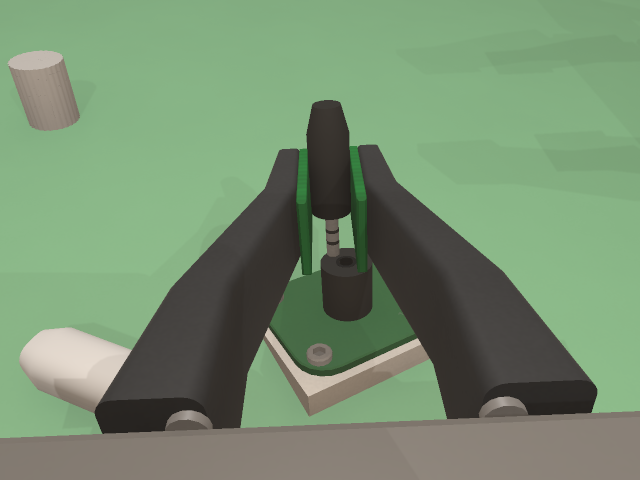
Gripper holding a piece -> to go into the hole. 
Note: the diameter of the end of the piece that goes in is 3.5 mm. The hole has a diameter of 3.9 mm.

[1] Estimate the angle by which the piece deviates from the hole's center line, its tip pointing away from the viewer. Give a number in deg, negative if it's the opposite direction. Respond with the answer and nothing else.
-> 0
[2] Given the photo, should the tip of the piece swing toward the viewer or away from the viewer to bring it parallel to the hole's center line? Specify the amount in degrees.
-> 0°
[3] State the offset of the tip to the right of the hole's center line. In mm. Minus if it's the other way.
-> -3.4
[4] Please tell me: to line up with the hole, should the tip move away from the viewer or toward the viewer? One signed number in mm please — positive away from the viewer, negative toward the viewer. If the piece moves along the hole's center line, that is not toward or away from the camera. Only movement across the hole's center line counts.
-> -3.5
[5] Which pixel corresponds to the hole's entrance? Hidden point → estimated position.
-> (346, 261)
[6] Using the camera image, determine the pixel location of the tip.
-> (333, 254)
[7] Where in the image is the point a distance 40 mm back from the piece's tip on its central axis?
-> (326, 113)
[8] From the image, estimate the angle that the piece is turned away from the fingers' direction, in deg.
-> 90°
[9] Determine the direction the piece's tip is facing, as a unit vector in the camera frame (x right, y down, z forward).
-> [0.05, 0.85, 0.52]
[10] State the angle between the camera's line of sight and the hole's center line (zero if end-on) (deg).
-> 56°
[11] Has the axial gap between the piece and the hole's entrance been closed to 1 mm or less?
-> yes
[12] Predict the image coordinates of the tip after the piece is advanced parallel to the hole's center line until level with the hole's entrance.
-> (333, 255)
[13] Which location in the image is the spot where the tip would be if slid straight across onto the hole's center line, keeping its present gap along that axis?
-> (346, 261)
